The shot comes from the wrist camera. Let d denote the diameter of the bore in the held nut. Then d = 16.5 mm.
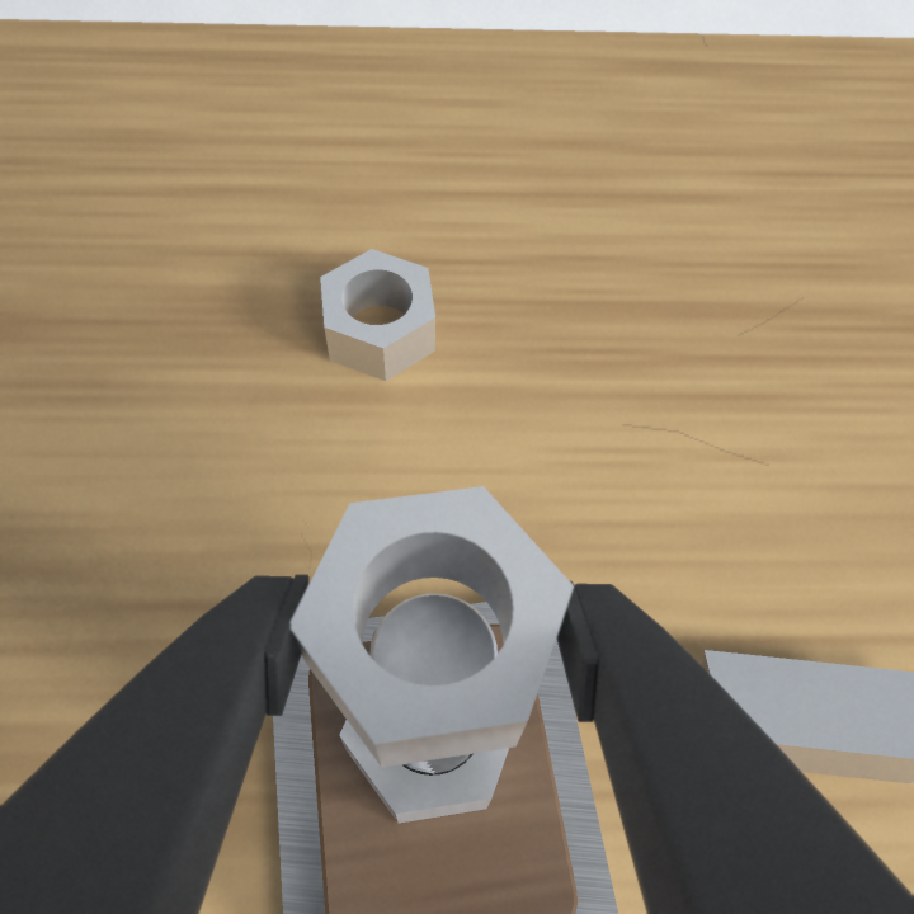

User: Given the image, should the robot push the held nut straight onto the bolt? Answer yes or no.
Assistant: Yes. It's lined up and straight, so guide it straight on.
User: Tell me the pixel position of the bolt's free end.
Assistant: (434, 652)
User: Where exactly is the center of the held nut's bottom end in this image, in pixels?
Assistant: (432, 644)
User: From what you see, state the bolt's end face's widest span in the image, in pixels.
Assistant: 120 px
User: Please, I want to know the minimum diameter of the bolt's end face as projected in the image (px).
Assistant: 118 px
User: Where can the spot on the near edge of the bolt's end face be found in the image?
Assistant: (432, 714)
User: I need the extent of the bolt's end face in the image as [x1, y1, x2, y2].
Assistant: [373, 595, 494, 714]
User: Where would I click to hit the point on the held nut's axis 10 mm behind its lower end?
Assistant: (433, 616)
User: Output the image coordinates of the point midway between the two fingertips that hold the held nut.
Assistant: (433, 603)
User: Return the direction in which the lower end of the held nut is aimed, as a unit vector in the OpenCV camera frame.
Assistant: [-0.03, 0.48, 0.88]
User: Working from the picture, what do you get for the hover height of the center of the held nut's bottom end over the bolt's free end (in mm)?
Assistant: 4 mm
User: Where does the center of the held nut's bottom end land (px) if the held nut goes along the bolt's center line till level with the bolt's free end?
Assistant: (432, 652)
